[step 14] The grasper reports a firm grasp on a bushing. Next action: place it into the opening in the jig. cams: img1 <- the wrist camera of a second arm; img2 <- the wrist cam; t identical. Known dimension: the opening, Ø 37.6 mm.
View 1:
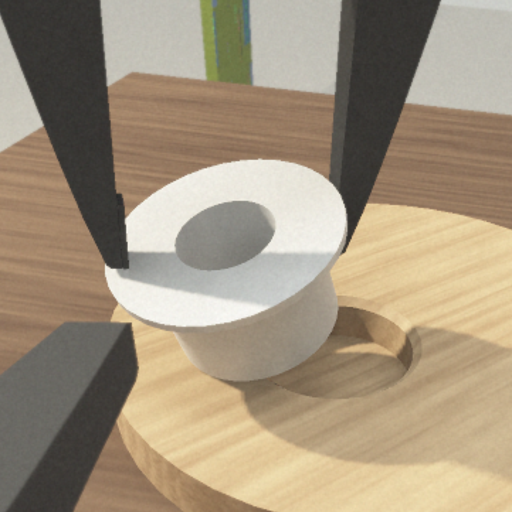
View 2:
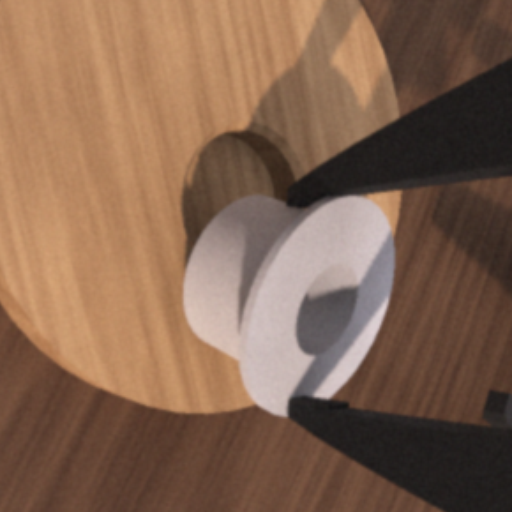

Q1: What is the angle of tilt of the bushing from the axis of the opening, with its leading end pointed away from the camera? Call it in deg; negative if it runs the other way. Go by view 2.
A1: -8
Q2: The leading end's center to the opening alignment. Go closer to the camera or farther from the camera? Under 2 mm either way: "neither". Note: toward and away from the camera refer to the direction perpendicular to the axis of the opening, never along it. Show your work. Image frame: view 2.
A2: View 2: leading end at [242, 271], opening at [250, 204]
View 1: leading end at [259, 316], opening at [335, 342]
Let g be the gap along the axis, d the offset away from view 2's camera, and s the offset downward in view 2
s ≈ 16.4 mm
In view 2 it looks -2.3 mm out along the axis: 0.65 g + 0.76 d - 0.05 s = -2.3
In view 1 it looks 5.5 mm out along the axis: 0.81 g - 0.55 d - 0.21 s = 5.5
Solving: g = 6.1 mm, d = -7.2 mm
Answer: Farther
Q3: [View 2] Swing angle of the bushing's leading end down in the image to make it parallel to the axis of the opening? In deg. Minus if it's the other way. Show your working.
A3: Leading end at [242, 271]
20 mm back along its center line: [307, 300]
If it were straight, that would be at [302, 276]
The difference has a component of 25.1 px down in the image
At about 4.6 px/mm, that's 25.1 / 4.6 = 5.5 mm
Its rear end leans asin(5.5 / 20) = 16° that way, so its leading end points up in the image
Answer: 16
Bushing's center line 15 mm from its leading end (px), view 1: [240, 271]
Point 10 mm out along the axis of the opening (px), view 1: [336, 307]
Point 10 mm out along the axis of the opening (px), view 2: [277, 203]
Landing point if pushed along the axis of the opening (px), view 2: [226, 270]
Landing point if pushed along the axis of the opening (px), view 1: [260, 338]
